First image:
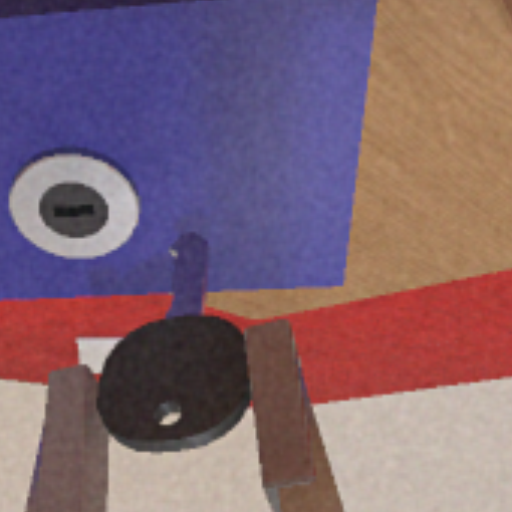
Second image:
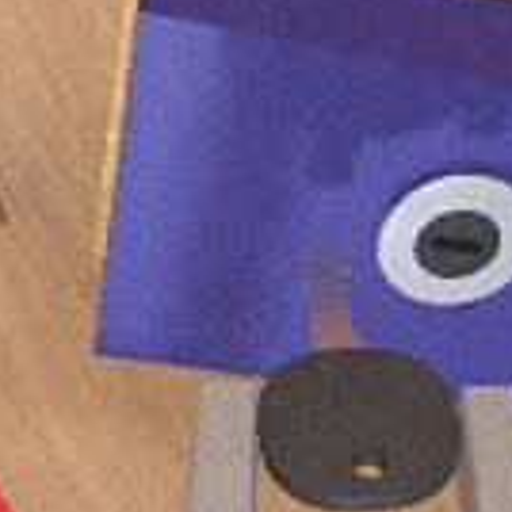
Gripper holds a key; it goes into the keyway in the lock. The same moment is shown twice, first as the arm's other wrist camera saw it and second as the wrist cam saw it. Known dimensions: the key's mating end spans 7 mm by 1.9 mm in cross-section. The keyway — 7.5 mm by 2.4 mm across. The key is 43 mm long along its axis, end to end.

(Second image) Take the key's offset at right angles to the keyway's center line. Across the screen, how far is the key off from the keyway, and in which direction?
19 mm to the left
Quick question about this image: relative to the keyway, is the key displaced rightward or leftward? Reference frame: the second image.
It's displaced leftward.
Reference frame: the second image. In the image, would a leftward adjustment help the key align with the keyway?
No
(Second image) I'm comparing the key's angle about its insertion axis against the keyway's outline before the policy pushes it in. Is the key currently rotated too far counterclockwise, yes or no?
Yes.
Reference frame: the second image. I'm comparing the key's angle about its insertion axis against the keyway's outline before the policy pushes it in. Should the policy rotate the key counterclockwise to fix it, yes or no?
No.
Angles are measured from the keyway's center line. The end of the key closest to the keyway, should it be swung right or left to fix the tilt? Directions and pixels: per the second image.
It should be swung right.
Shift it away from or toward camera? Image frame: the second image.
Away
